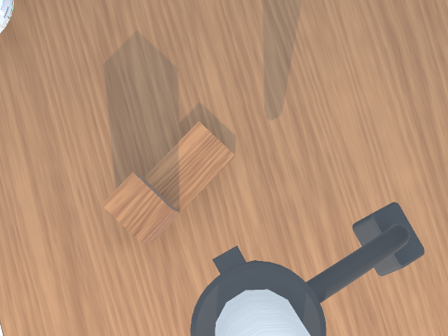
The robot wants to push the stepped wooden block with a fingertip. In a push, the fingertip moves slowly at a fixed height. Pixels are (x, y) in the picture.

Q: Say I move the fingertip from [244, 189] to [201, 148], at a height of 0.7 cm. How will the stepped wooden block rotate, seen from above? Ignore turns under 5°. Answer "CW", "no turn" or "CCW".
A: CCW
